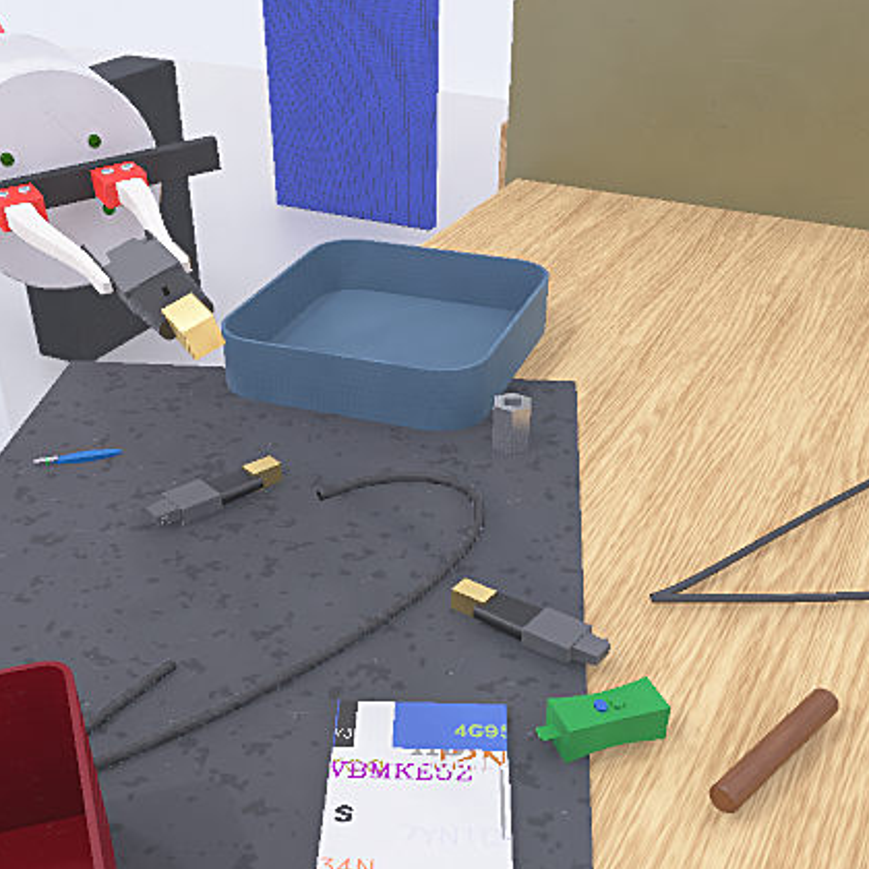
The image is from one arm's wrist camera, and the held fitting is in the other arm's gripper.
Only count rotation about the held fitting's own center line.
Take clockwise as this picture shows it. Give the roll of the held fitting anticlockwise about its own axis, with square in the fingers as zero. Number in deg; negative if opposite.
+15
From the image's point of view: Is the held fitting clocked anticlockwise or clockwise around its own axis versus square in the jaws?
anticlockwise
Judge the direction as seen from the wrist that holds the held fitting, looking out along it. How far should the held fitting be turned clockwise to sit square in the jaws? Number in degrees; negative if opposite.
-15
